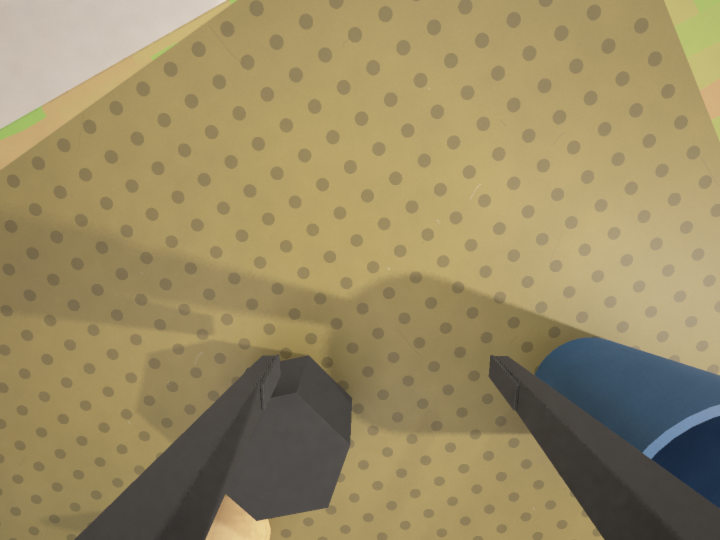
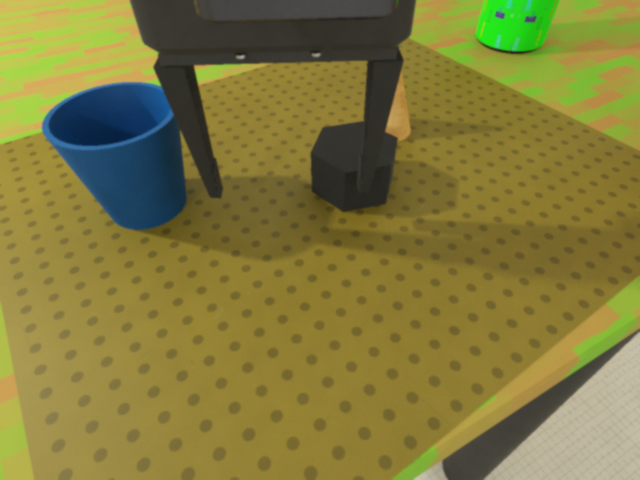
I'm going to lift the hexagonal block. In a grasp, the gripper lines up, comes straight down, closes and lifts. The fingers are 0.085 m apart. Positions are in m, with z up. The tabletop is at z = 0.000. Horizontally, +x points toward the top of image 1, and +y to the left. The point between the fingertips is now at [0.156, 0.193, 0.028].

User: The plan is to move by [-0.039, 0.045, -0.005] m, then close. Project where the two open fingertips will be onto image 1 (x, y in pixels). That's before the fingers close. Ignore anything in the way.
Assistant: [186, 440] and [377, 441]

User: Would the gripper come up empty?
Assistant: No.
